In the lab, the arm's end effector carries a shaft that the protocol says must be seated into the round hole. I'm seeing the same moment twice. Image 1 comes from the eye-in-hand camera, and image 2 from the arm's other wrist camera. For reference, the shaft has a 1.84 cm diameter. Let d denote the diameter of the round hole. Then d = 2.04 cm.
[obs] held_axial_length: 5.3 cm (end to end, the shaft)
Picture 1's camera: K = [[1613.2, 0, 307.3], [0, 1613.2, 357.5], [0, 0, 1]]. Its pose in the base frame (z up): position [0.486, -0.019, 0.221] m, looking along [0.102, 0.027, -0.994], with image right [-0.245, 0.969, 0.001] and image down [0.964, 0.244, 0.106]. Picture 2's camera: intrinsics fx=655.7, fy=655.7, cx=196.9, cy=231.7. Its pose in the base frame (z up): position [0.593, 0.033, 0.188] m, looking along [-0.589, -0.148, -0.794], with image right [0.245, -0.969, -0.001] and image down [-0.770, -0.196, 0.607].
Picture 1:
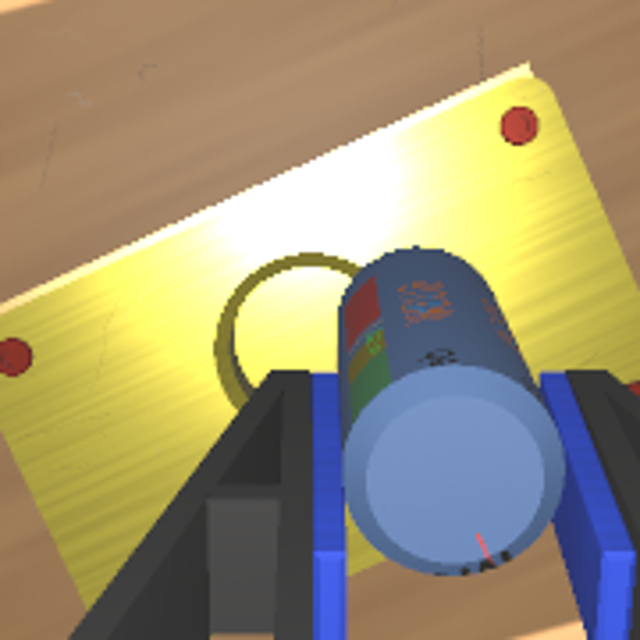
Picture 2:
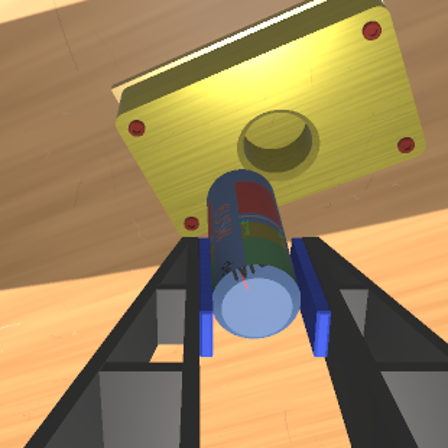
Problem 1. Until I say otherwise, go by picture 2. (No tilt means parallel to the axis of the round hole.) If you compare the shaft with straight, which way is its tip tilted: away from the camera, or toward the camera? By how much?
Away from the camera, 9 degrees

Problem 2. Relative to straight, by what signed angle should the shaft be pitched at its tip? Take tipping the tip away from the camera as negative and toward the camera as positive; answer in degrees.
+9°
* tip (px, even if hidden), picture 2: [240, 197]

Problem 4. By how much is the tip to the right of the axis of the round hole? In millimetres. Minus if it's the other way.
-12.6

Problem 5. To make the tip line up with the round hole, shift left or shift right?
right
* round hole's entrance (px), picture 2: [278, 146]
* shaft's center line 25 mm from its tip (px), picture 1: [431, 384]

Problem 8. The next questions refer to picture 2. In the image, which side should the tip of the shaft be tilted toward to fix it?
Right

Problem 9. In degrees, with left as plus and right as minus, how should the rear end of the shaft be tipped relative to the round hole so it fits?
+2°
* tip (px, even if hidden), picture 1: [416, 322]
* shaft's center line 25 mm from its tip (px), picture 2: [246, 241]

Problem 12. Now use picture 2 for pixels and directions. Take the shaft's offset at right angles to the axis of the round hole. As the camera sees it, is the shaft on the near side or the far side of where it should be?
the far side
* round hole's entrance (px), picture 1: [310, 349]
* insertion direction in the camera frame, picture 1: [0.00, -0.11, 0.99]
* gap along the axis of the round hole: 19.0 mm
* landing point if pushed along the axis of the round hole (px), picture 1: [406, 309]
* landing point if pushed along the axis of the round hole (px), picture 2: [237, 161]
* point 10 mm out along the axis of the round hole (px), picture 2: [281, 164]

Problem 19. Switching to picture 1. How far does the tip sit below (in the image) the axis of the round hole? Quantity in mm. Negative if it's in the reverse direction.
-4.9
